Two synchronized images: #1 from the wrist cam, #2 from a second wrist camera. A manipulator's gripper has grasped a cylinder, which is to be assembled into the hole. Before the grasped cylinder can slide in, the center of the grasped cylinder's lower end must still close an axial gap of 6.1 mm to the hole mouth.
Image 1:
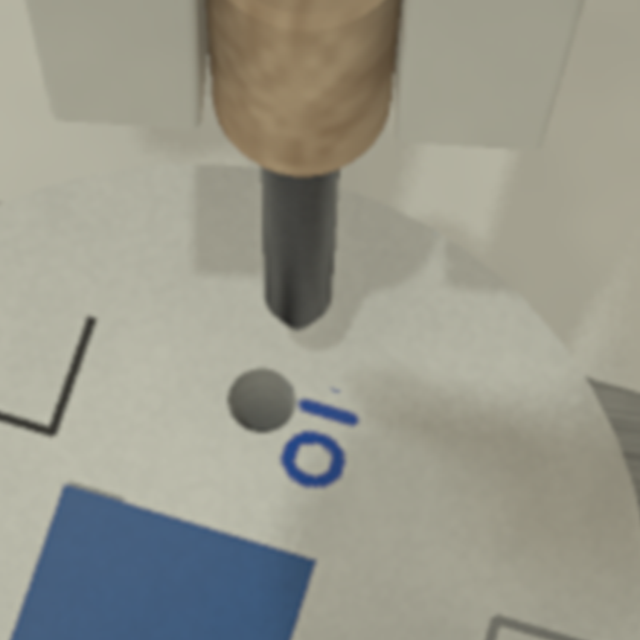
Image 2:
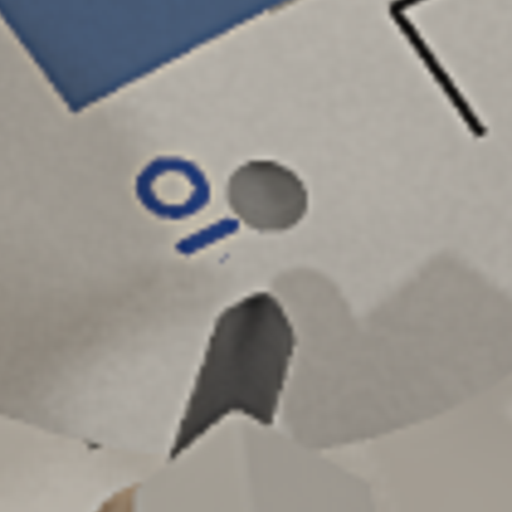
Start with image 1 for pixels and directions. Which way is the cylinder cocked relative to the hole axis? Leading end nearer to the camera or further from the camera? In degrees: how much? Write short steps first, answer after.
If it were straight, the cylinder would be seen about 31° from end-on
It's seen about 31° from end-on
Its rear end leans 31 - 31 = 0°
So: 0°
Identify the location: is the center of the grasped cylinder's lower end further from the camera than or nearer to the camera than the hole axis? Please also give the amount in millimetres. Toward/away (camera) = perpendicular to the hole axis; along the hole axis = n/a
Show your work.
Image 1: leading end at x=297, y=316, hole at x=261, y=400
Image 2: leading end at x=263, y=308, hole at x=267, y=196
Let g be the gap along the axis, d the offset away from image 1's camera, and s the offset to the right in image 1
s ≈ 2.7 mm
In image 1 it looks 5.7 mm out along the axis: 0.47 g + 0.88 d - 0.02 s = 5.7
In image 2 it looks 2.0 mm across the axis (right is positive): 0.93 d - 0.37 s = 2.0
Solving: g = 6.2 mm, d = 3.2 mm
So: 3.2 mm further
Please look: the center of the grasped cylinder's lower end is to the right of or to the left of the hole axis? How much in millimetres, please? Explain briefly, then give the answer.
Leading end at x=297, y=316, hole at x=261, y=400
Gap along the axis ≈ 6.1 mm
Pushed straight in, it lands at x=296, y=360
Its miss has a component of 34.9 px to the right
Scale that way ≈ 13.16 px/mm
Offset = 34.9 / 13.16 = 2.7 mm
So: 2.7 mm right
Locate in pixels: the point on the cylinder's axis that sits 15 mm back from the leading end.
x=300, y=183
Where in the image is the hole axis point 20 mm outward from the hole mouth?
x=257, y=241
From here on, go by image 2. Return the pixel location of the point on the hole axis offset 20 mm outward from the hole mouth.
x=200, y=388
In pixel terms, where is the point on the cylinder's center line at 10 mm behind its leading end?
x=231, y=408
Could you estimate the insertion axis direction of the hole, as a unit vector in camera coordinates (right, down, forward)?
[0.24, -0.38, 0.89]
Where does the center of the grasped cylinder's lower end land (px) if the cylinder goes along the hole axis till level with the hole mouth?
x=281, y=253
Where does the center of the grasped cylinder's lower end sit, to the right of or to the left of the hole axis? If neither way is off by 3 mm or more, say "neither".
neither
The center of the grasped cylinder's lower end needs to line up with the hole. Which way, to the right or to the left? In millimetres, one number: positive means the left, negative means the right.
2.0
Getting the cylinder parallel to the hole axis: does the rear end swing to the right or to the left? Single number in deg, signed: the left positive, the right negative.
0
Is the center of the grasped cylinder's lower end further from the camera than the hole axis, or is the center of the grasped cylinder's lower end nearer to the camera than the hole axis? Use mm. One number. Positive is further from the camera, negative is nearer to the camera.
3.7
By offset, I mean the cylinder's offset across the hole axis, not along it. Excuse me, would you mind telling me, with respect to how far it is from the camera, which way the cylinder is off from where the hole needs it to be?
Too far from the camera
